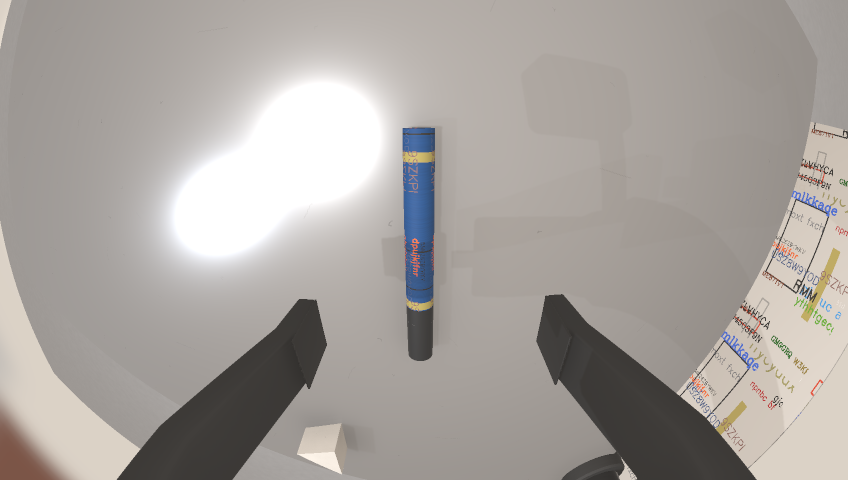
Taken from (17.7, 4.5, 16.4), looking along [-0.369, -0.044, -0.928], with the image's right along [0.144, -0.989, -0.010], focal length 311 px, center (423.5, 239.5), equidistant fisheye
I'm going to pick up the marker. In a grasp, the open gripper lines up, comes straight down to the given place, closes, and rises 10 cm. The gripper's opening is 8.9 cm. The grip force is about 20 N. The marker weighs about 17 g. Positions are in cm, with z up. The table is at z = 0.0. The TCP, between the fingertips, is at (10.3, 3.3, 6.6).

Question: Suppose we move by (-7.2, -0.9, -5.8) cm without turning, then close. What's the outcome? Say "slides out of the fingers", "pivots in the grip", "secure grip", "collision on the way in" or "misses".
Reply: secure grip

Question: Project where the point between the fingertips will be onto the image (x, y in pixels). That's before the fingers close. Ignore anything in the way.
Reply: (427, 357)

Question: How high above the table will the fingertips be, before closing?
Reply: 0.8 cm

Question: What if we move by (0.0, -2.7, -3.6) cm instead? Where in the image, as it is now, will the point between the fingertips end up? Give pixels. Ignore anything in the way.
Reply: (484, 287)

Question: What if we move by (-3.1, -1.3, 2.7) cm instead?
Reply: (452, 428)

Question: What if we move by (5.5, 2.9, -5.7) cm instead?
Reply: (389, 154)

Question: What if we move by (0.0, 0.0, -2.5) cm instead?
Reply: (430, 291)
